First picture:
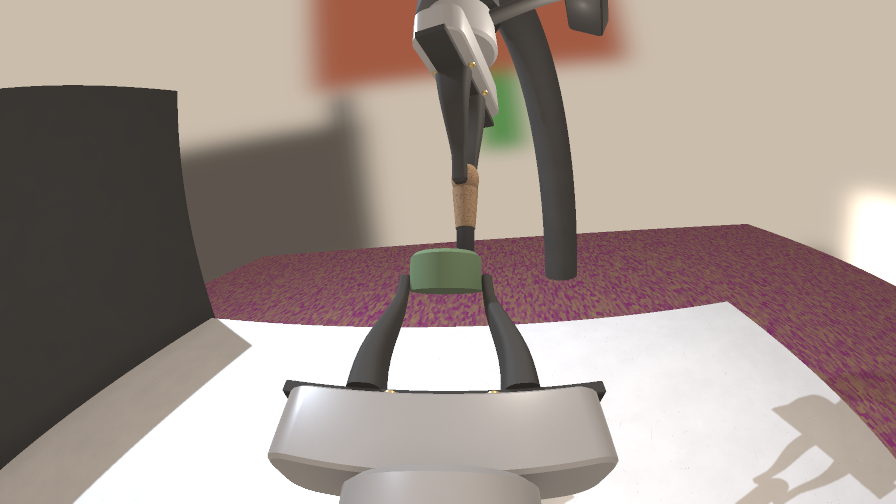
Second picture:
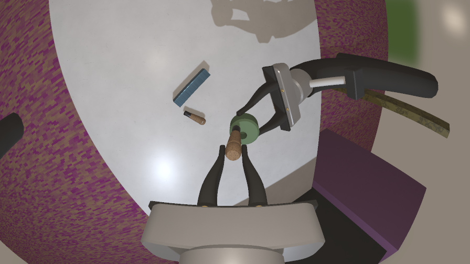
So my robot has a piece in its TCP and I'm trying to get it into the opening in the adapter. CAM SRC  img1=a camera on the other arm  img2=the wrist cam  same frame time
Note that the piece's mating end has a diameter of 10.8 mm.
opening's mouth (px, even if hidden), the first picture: x=441, y=256
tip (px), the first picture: x=465, y=251
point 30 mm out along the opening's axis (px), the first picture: x=441, y=207
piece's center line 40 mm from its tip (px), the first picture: x=465, y=189
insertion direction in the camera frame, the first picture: [0.00, 0.98, -0.21]
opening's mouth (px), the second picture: x=242, y=135
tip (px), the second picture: x=236, y=128
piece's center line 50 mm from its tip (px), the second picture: x=233, y=152
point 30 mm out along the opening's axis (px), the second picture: x=242, y=148
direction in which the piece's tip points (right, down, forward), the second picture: [0.07, -0.50, 0.86]
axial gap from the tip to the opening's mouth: 3.3 mm
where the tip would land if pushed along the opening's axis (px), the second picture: x=236, y=127
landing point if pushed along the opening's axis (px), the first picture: x=465, y=257

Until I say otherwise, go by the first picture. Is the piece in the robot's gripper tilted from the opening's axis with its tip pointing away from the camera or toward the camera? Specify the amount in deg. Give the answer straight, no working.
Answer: toward, 2°

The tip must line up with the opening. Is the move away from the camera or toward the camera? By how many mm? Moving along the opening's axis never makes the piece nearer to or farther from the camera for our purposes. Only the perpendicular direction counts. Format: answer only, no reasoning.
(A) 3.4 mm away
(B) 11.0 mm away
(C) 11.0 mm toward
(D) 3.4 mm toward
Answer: D
